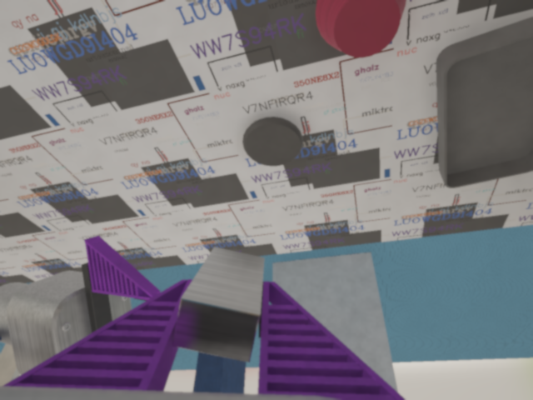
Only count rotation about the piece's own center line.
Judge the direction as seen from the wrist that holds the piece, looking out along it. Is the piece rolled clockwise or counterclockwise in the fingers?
Clockwise

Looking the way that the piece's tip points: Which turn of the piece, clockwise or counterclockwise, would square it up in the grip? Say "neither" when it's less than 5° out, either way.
Counterclockwise

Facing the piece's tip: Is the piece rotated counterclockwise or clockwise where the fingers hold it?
Counterclockwise
